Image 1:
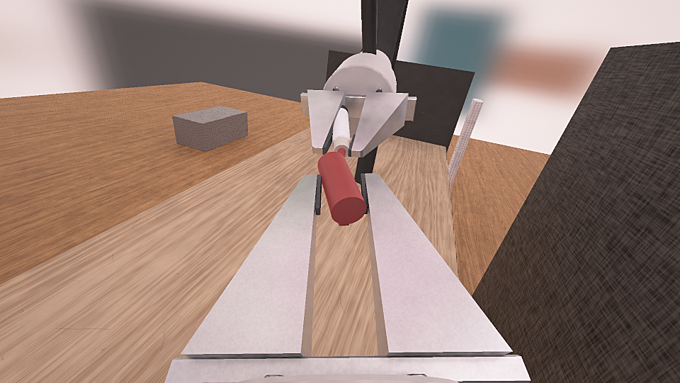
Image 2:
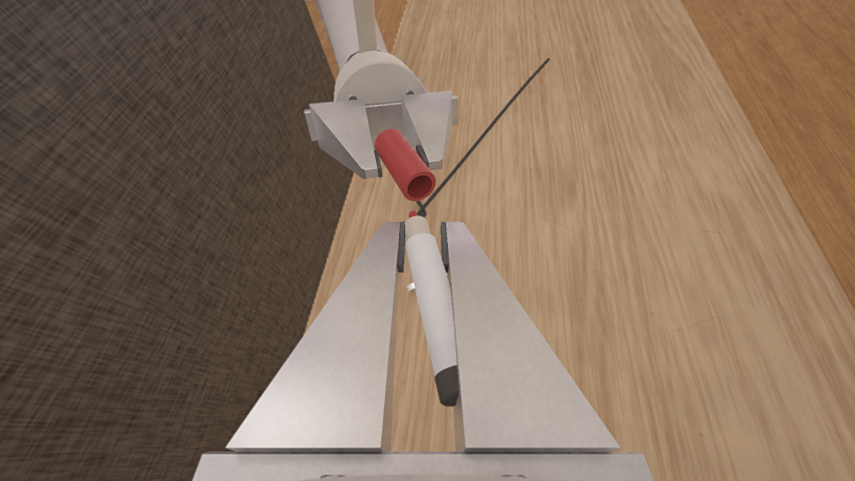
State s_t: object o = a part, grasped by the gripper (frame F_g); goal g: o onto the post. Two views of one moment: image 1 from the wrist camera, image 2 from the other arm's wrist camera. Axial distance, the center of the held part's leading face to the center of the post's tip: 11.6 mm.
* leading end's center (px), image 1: (331, 164)
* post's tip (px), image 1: (341, 157)
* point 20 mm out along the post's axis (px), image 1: (342, 177)
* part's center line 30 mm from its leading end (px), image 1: (345, 201)
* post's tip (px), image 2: (412, 213)
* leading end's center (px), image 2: (419, 186)
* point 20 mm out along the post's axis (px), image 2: (403, 181)
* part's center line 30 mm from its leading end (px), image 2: (393, 150)
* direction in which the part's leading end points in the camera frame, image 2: [0.41, 0.67, -0.62]
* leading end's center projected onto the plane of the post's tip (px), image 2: (425, 206)
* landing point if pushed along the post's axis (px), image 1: (332, 152)
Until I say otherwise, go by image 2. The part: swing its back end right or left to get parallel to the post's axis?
right
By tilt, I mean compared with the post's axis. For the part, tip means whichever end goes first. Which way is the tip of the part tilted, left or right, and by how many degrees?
Right, 12 degrees
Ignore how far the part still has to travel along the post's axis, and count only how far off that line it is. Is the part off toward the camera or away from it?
toward
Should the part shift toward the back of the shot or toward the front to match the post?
Toward the back
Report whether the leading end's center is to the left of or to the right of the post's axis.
right
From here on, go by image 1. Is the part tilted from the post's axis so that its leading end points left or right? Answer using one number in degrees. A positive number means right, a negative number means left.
-12
